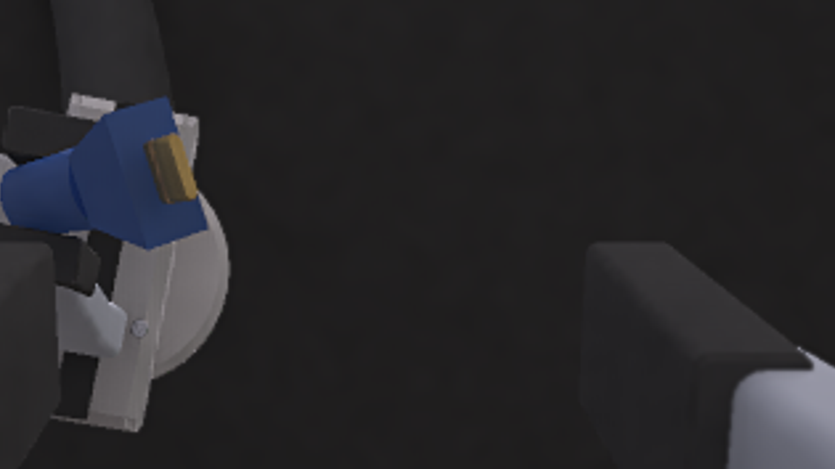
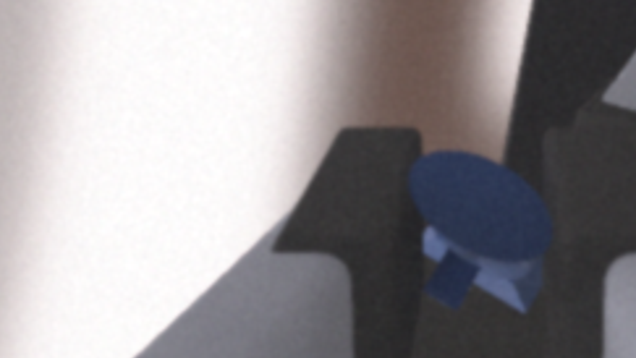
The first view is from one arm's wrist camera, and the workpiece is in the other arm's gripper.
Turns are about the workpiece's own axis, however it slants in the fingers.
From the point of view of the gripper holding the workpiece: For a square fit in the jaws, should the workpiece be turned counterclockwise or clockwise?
Counterclockwise

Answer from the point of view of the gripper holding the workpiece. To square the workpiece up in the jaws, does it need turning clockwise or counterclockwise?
Counterclockwise
